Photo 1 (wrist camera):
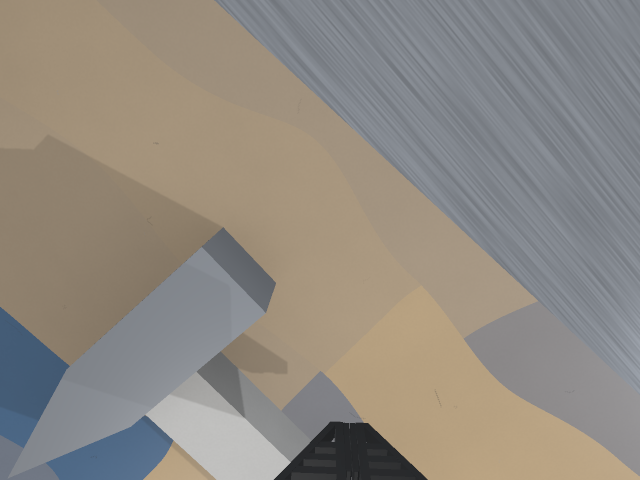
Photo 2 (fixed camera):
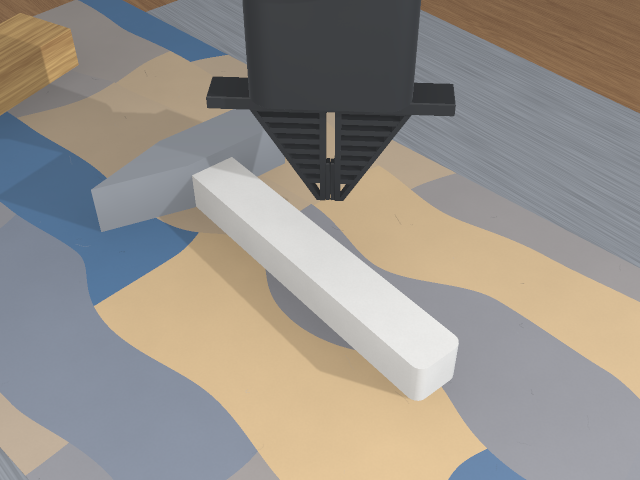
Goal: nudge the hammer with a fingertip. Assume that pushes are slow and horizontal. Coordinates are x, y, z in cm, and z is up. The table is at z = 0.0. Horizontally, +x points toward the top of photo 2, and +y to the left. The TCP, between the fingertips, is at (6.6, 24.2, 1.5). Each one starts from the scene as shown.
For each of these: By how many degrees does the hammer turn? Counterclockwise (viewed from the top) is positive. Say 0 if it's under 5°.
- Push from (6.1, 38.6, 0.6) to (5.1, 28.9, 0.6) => 63
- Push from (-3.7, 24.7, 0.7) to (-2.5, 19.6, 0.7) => 10
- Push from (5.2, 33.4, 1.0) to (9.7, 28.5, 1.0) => 19
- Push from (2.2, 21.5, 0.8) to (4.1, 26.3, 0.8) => -19
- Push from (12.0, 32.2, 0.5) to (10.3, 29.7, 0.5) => -29
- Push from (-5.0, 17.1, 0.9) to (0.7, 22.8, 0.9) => 0
